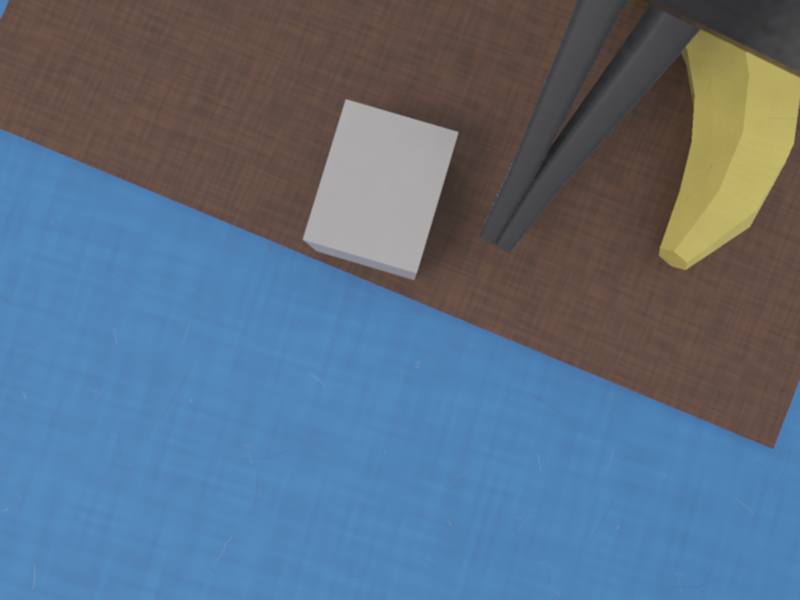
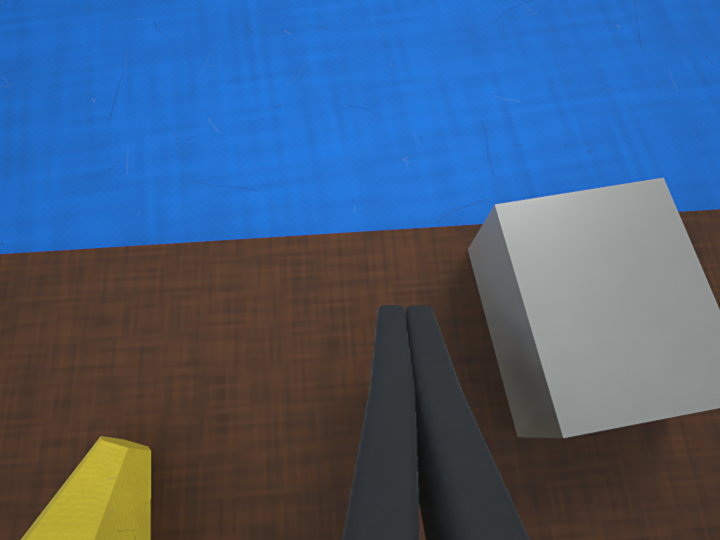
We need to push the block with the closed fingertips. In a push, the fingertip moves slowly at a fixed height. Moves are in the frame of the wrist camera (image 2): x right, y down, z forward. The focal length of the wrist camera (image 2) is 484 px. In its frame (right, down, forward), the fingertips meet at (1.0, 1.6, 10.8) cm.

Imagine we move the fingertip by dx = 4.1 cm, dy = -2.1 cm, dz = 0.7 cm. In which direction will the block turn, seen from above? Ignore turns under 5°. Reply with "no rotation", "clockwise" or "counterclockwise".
clockwise

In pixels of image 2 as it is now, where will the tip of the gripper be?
(572, 248)

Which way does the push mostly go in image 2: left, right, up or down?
right

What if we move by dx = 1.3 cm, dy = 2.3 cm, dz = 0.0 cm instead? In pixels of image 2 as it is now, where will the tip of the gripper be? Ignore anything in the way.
(462, 446)
